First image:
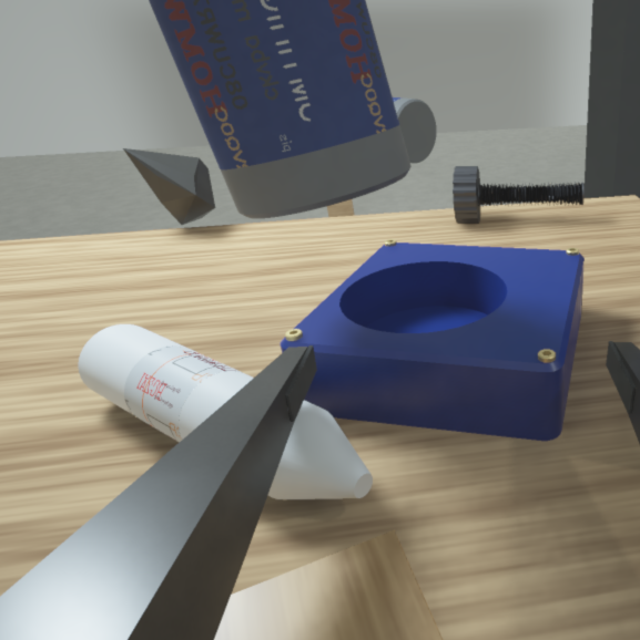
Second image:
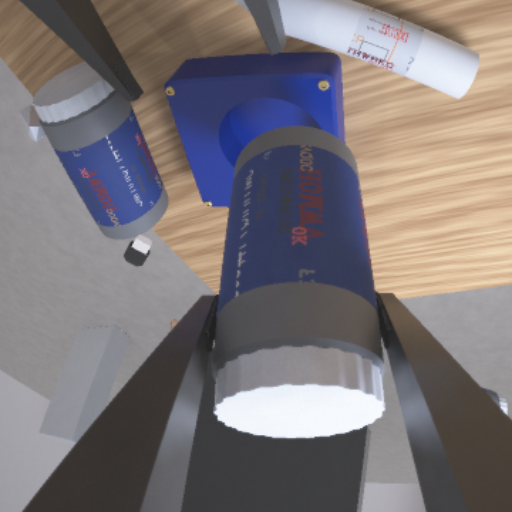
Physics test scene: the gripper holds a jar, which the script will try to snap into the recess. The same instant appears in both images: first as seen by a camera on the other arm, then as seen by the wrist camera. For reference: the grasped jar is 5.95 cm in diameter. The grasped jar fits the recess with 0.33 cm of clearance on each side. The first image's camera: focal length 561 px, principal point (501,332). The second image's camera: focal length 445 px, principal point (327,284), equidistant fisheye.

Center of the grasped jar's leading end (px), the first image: (328,192)
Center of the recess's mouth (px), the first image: (424,292)
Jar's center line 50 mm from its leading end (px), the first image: (273,32)
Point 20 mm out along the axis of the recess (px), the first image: (419,245)
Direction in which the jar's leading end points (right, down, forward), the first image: [0.21, 0.88, 0.43]
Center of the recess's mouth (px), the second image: (271,145)
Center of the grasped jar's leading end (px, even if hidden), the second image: (296,173)
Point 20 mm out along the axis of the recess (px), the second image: (263,166)
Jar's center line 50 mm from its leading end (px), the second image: (296,253)
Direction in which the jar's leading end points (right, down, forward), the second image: [-0.05, -0.82, 0.57]
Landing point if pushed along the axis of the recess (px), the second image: (311,123)
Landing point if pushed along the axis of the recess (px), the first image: (349,306)

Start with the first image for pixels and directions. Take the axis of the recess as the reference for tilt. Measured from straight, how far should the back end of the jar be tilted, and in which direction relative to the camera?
6°, toward the camera

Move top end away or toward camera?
toward

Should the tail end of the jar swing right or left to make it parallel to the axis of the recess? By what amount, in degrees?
Right, 9 degrees

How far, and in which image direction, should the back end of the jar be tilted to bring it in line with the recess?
9° to the right

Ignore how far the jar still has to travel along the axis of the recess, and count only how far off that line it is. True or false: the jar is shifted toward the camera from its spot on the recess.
True

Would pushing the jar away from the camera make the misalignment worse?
No
